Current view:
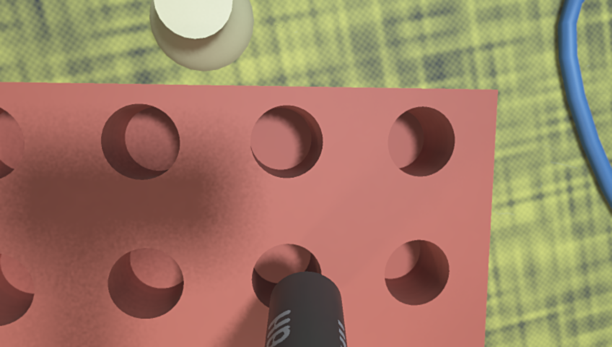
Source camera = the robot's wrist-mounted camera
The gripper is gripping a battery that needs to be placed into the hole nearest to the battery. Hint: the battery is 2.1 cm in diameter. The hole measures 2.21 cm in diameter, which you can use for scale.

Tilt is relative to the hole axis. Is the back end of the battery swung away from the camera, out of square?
Yes
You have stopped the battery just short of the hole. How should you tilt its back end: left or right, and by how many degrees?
Right, 10.7°
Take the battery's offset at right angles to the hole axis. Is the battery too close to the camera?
No.
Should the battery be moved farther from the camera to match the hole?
No
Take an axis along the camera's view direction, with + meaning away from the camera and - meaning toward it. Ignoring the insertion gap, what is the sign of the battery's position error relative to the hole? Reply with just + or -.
+
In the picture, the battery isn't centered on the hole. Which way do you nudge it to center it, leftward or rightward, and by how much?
Leftward, 3.5 mm
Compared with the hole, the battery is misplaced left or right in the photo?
Right
